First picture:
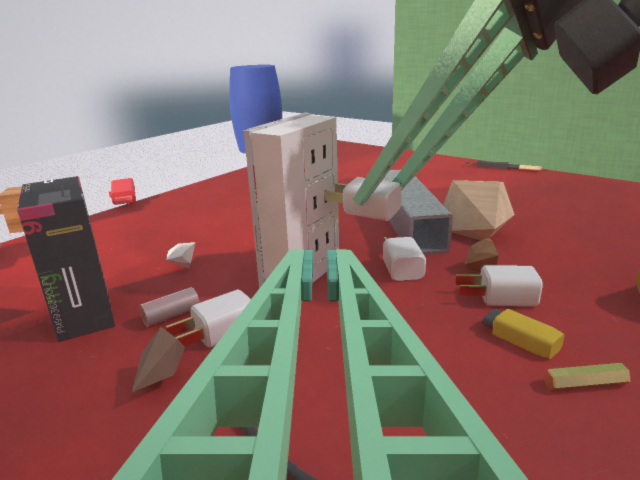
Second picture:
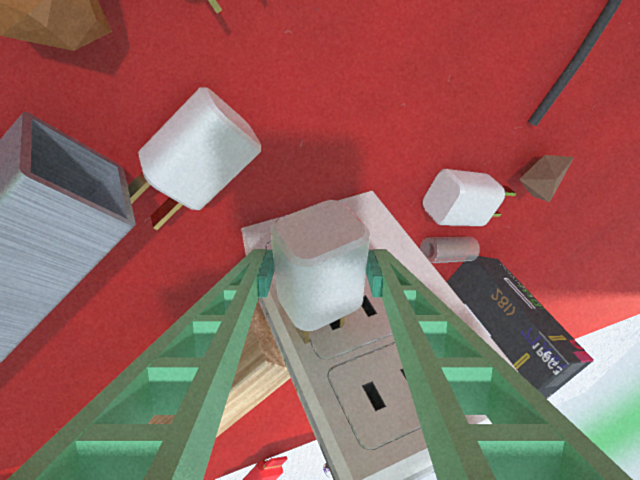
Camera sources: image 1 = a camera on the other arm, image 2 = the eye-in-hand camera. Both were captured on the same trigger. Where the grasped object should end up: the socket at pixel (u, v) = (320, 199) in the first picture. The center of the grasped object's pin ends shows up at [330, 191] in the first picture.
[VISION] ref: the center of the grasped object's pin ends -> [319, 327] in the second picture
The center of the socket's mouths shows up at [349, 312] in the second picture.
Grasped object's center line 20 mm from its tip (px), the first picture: [358, 196]
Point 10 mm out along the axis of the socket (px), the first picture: [334, 201]
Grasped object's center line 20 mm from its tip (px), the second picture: [319, 288]
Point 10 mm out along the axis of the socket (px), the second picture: [351, 293]
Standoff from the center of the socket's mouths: 0.1 mm
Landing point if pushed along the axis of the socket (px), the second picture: [319, 328]
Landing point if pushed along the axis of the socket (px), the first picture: [329, 191]
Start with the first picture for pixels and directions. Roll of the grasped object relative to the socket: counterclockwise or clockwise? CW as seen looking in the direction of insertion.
Counterclockwise
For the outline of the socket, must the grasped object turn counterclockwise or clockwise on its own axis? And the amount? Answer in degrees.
6.4° clockwise
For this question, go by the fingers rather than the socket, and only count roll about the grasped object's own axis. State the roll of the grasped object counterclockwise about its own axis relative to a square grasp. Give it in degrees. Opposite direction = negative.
29.8
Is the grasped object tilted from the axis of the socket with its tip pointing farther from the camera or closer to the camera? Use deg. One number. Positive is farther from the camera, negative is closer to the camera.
0.0
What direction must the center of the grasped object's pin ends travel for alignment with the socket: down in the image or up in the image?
Down
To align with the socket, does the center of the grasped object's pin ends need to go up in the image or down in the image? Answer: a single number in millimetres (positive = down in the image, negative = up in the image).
5.9
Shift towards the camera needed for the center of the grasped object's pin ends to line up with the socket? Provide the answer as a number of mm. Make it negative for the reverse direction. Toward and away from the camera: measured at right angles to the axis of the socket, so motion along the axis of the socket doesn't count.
9.9
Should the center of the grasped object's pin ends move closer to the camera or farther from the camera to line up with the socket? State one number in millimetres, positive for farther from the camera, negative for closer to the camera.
-9.9
